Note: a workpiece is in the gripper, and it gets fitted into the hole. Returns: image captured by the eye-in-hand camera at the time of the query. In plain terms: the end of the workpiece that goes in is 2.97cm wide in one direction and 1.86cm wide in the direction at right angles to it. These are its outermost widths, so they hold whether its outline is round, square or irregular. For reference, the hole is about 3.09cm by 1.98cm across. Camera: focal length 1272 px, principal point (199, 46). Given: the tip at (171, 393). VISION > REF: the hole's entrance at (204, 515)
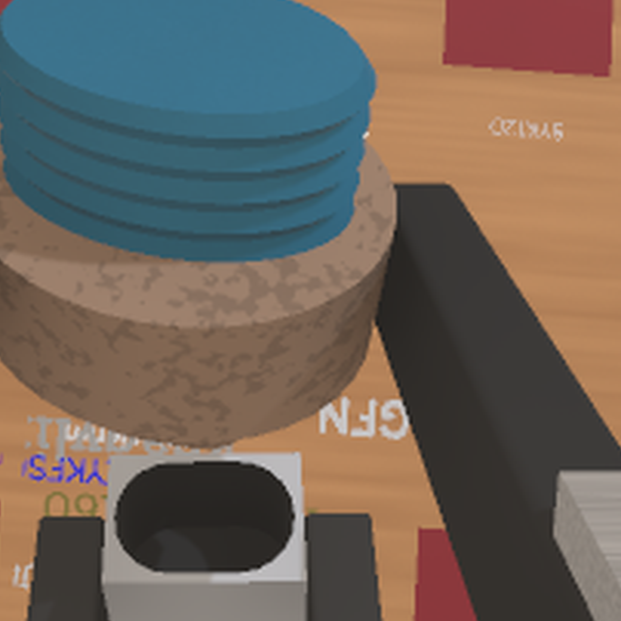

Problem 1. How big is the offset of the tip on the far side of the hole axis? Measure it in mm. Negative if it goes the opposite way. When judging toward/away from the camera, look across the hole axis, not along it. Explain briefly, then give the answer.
Tip at (171, 393), hole at (204, 515)
Gap along the axis ≈ 26.6 mm
Pushed straight in, it lands at (180, 472)
Its miss has a component of 45.4 px farther from the camera
Scale that way ≈ 5.48 px/mm
Offset = 45.4 / 5.48 = 8.3 mm
Answer: +8.3

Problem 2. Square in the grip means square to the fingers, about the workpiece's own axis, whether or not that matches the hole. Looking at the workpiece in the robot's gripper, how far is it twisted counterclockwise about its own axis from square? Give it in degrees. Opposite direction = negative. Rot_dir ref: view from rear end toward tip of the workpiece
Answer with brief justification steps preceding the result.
Across its tip, its midline runs from (87, 378) to (257, 408)
Square in the fingers, that would run from (85, 391) to (258, 395)
So it's rolled about 10° clockwise
Answer: -10

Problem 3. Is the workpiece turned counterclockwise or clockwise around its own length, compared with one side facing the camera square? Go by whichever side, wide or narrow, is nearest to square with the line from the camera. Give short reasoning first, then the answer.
Across its tip, its midline runs from (87, 378) to (257, 408)
Square to the camera, that would run from (85, 391) to (258, 395)
So it's rolled about 10° clockwise
Answer: Clockwise

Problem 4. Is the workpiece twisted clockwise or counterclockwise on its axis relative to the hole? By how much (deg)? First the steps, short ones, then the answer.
Across its tip, its midline runs from (87, 378) to (257, 408)
Matched to the hole, that would run from (85, 391) to (258, 395)
So it's rolled about 10° clockwise
Answer: 10 deg clockwise

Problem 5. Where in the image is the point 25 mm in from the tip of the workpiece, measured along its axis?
(174, 304)

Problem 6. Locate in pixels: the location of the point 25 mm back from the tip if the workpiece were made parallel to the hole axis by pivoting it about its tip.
(162, 304)

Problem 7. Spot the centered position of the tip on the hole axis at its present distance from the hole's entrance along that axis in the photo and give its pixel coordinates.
(198, 438)
